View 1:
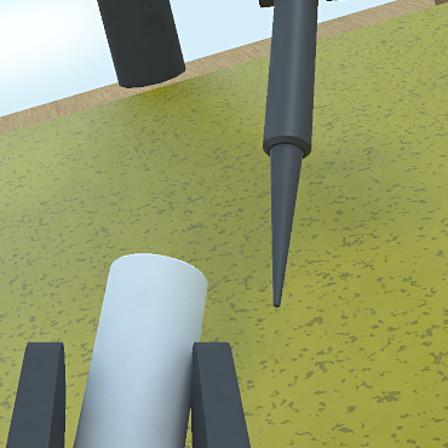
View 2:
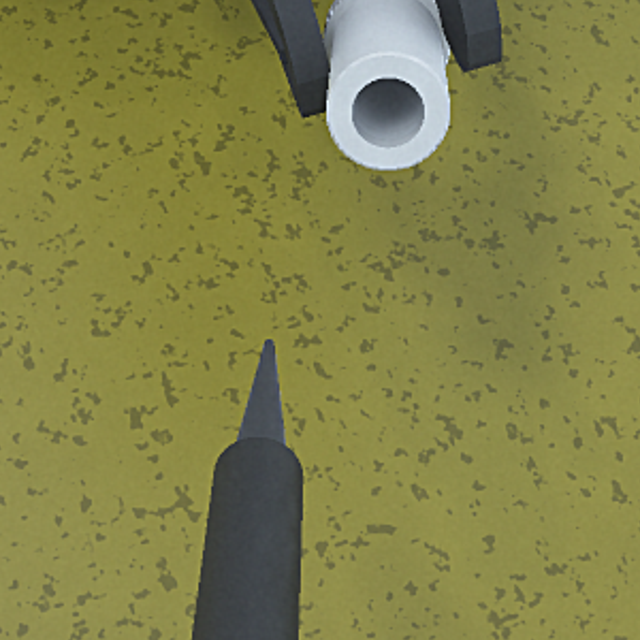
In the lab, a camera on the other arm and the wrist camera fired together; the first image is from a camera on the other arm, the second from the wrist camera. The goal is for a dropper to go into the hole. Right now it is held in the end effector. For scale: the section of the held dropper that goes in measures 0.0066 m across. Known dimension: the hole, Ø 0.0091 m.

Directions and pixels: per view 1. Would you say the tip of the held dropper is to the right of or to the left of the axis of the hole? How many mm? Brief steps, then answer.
Tip at (276, 305), hole at (159, 274)
Gap along the axis ≈ 7.9 mm
Pushed straight in, it lands at (272, 348)
Its miss has a component of 121.8 px to the right
Scale that way ≈ 6.04 px/mm
Offset = 121.8 / 6.04 = 20.2 mm
So: 20.2 mm right
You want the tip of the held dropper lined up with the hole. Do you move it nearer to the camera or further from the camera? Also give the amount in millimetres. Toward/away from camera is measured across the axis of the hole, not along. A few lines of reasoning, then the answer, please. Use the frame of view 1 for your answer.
View 1: tip at (276, 305), hole at (159, 274)
View 2: tip at (269, 343), hole at (388, 113)
Let g be the gap along the axis, d the offset away from view 1's camera, and s the offset to the right in view 1
s ≈ 20.2 mm
In view 1 it looks -1.7 mm out along the axis: 0.92 g - 0.39 d + 0.03 s = -1.7
In view 2 it looks 28.8 mm out along the axis: 0.29 g + 0.94 d + 0.16 s = 28.8
Solving: g = 8.0 mm, d = 24.7 mm
So: 24.7 mm nearer
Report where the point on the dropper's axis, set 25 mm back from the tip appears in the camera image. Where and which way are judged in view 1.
(284, 186)
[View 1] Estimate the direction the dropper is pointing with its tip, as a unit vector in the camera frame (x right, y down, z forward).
[-0.15, 0.82, -0.56]
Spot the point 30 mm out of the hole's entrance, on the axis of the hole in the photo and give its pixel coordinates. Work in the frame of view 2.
(389, 195)
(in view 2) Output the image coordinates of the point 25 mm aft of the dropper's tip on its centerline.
(261, 437)
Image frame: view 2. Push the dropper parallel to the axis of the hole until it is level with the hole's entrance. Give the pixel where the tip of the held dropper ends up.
(273, 317)
